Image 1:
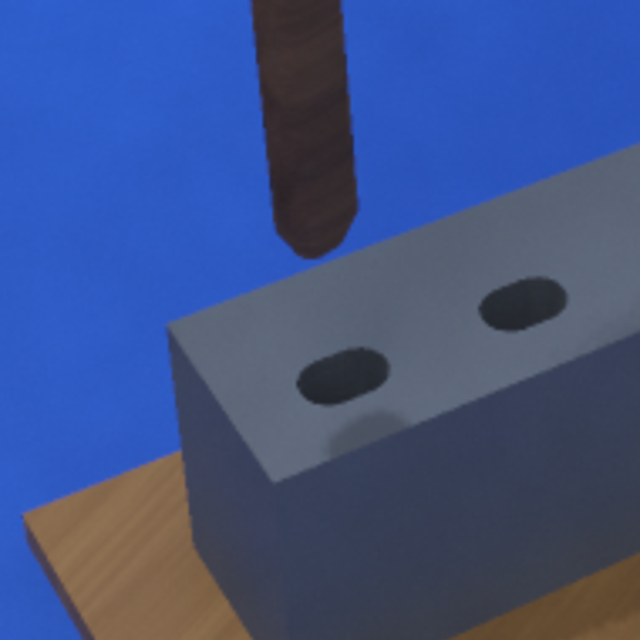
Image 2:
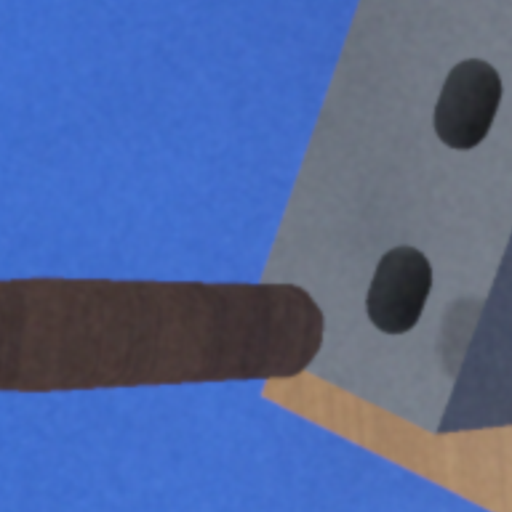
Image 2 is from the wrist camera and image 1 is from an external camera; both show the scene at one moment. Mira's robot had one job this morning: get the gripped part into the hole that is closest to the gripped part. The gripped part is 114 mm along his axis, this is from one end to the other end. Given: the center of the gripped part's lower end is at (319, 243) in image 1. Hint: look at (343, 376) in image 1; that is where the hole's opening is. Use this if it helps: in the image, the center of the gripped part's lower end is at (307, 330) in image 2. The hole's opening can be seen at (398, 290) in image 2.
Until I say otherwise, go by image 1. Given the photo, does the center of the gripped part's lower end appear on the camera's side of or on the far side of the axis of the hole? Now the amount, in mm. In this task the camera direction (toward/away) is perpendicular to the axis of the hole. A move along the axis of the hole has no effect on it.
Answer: Camera's side, 5.4 mm

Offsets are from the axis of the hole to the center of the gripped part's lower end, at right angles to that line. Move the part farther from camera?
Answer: Yes

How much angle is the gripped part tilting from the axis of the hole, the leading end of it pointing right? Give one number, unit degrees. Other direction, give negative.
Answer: 1

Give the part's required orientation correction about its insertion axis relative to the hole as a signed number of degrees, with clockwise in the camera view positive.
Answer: 15°

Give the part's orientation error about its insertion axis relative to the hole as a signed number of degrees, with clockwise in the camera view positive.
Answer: -15°
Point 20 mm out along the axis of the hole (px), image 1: (333, 250)
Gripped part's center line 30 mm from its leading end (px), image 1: (299, 31)
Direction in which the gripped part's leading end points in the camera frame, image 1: [-0.02, 0.80, 0.60]
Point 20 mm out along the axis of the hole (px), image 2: (314, 286)
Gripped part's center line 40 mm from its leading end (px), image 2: (69, 334)
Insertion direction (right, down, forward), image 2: [0.41, -0.01, 0.91]
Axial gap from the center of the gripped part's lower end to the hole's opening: 26.1 mm
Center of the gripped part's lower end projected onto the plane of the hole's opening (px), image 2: (418, 330)
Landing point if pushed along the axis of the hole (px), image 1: (332, 410)

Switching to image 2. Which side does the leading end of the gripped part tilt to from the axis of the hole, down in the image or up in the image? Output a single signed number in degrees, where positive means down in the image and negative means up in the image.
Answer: -1
